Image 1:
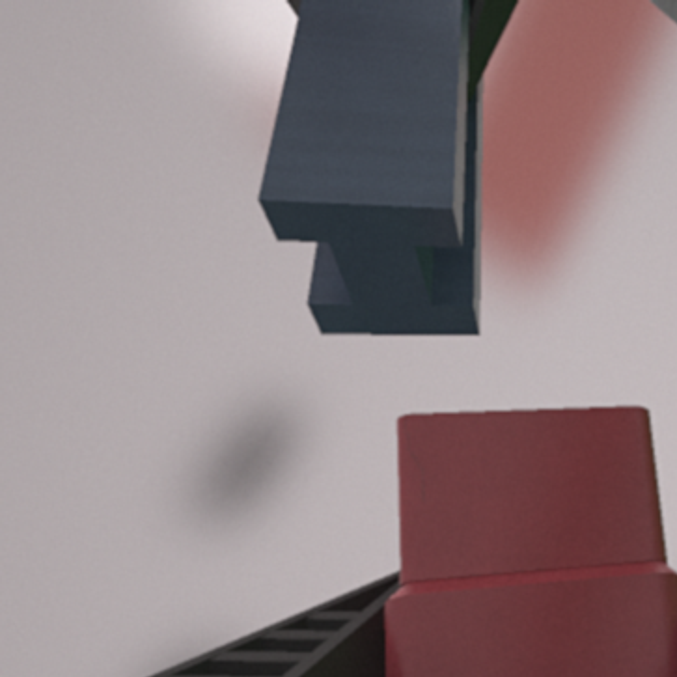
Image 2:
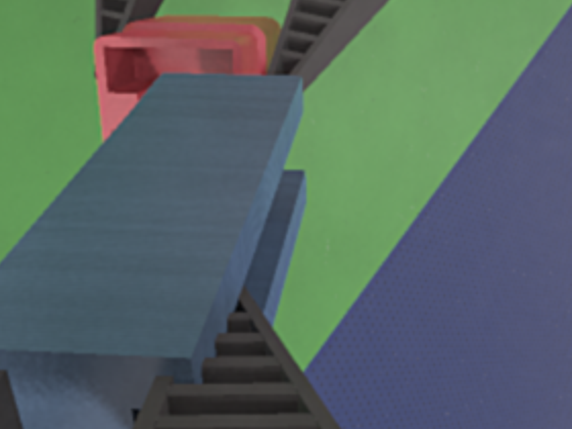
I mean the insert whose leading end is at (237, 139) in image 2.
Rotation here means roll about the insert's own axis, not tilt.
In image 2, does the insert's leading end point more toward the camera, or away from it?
away
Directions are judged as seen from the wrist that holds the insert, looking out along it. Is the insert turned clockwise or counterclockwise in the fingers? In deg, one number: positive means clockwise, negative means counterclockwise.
-0.8
